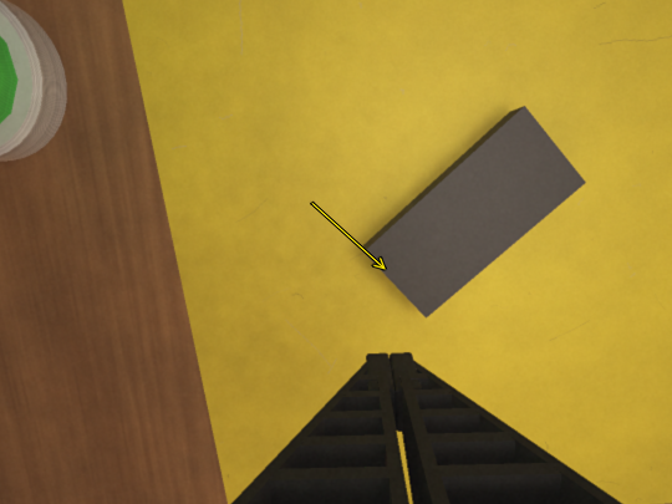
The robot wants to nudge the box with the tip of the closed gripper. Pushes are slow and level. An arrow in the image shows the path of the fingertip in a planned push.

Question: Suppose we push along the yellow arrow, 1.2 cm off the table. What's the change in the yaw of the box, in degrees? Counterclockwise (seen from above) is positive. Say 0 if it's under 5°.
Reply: 20
